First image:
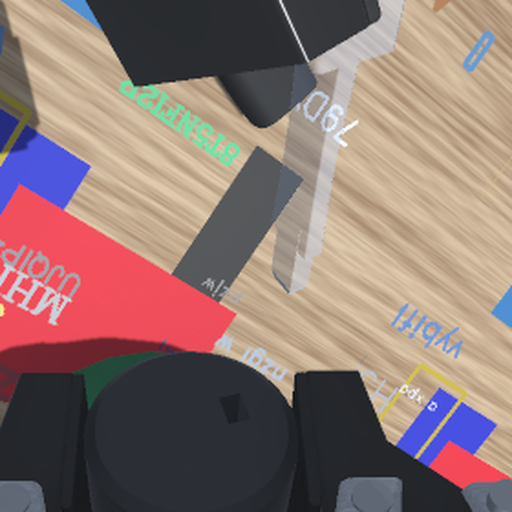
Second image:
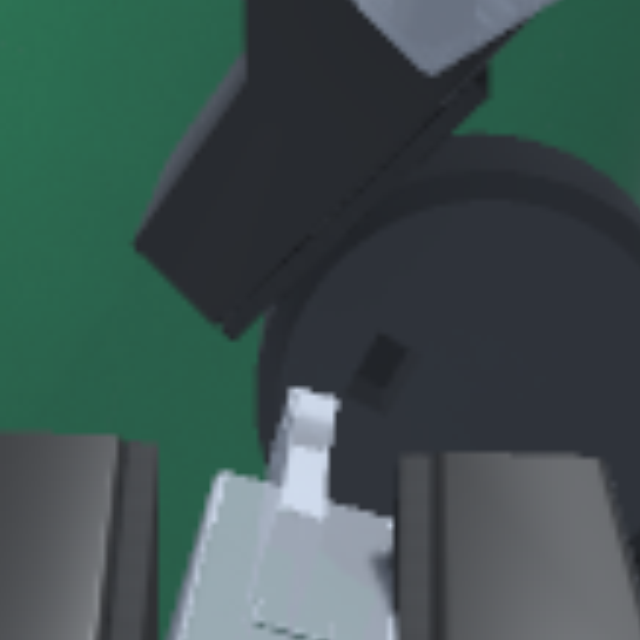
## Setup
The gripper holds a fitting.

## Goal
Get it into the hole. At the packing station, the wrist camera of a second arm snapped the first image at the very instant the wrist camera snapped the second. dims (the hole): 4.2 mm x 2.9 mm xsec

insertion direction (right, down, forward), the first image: [-0.01, 0.60, 0.80]
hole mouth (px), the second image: (382, 374)
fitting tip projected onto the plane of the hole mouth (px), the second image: (309, 335)
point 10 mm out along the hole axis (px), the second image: (384, 415)
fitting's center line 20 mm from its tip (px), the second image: (289, 524)
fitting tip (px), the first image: (288, 283)

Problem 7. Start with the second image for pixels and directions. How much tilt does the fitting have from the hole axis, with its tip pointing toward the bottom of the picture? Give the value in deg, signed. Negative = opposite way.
0

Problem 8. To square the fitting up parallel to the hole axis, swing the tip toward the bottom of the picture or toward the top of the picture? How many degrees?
0°

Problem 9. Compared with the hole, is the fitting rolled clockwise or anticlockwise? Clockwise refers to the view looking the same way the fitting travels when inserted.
anticlockwise

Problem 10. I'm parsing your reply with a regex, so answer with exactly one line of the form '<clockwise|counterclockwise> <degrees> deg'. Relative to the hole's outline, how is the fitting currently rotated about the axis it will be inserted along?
counterclockwise 12 deg

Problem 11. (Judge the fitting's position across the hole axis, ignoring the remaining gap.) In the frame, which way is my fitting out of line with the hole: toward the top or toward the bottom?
top

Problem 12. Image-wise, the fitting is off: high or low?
High
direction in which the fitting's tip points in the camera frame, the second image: [0.09, -0.29, 0.95]
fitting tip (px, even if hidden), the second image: (303, 421)
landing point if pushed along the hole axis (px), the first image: (271, 399)
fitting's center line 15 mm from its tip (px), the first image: (306, 174)
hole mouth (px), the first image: (234, 408)

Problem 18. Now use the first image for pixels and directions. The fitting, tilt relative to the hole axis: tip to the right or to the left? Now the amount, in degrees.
left, 1°
